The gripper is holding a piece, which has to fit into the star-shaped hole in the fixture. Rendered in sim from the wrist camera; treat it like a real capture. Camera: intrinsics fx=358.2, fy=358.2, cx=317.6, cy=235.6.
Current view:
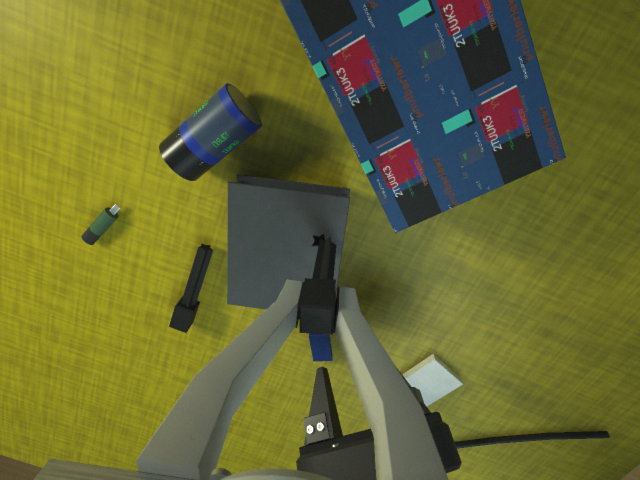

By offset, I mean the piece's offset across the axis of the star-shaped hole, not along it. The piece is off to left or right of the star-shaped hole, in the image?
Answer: Right
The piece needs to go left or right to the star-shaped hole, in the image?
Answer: Left
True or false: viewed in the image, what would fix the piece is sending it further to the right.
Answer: False
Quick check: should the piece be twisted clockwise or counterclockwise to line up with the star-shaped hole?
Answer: clockwise
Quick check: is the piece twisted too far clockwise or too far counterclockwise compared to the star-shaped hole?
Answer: counterclockwise
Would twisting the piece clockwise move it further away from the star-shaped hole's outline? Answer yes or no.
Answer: No
